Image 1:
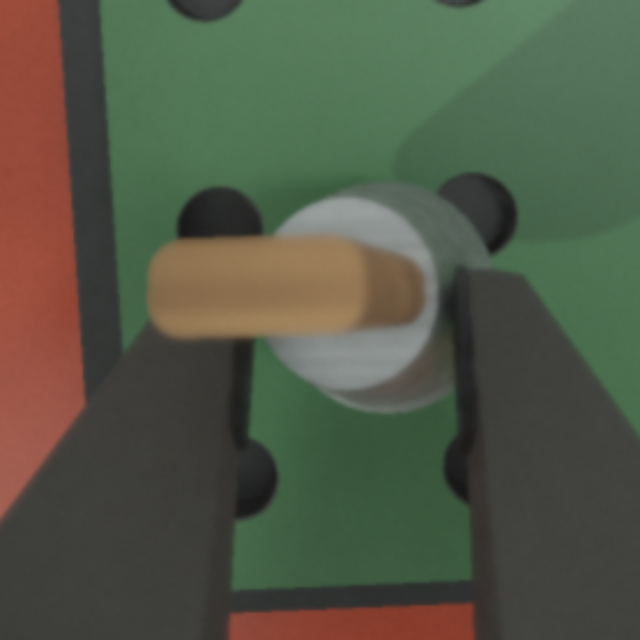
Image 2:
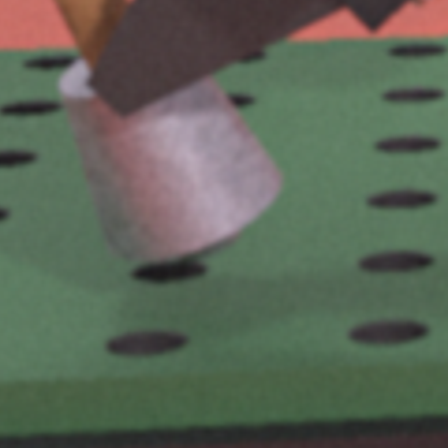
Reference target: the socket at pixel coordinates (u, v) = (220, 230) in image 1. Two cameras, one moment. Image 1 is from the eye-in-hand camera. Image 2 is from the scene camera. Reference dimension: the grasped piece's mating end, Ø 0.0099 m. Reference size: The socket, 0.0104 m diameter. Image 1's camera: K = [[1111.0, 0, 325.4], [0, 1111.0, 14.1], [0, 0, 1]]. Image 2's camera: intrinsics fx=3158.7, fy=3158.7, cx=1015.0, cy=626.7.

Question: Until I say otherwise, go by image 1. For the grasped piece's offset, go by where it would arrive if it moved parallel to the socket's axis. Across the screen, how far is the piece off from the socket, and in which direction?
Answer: 21.1 mm to the right

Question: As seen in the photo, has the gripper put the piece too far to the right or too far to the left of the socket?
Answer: It has put it too far to the right.

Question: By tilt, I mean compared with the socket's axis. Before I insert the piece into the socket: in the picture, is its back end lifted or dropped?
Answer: Lifted

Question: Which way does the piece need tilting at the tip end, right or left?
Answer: Left

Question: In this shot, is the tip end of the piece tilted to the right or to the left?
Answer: It's tilted to the right.

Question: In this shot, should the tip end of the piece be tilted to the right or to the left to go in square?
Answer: It should be tilted to the left.

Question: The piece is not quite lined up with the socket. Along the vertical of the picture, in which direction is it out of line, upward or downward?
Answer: Downward

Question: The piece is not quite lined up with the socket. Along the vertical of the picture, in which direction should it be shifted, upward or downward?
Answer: Upward
